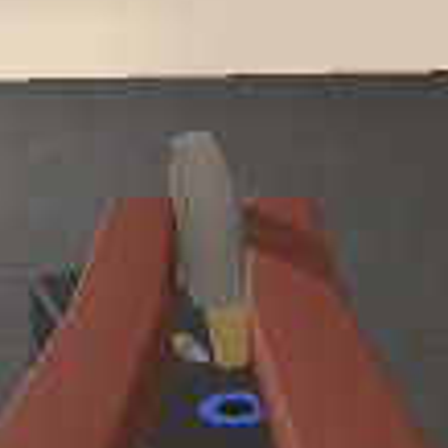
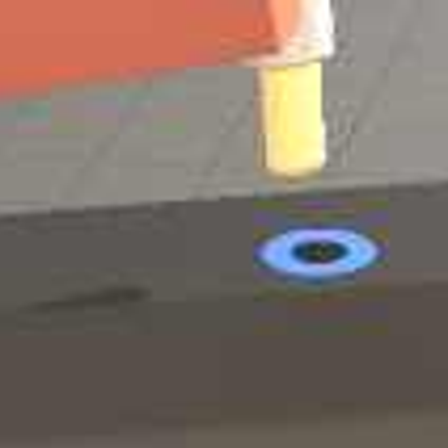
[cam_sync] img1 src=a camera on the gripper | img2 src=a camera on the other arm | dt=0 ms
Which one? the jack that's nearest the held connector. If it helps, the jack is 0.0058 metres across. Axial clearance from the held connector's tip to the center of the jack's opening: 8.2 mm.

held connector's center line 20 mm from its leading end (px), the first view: (211, 236)
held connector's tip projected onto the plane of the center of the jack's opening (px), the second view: (295, 251)
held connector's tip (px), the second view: (296, 171)
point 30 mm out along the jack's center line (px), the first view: (231, 211)
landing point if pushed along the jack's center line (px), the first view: (236, 414)
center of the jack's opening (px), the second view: (318, 252)
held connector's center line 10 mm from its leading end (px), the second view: (288, 66)
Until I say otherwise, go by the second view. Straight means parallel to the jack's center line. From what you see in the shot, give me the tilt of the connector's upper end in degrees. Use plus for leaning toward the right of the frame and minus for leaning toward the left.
-5°
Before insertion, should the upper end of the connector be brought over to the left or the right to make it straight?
right
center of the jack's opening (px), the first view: (235, 408)
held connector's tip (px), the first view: (235, 361)
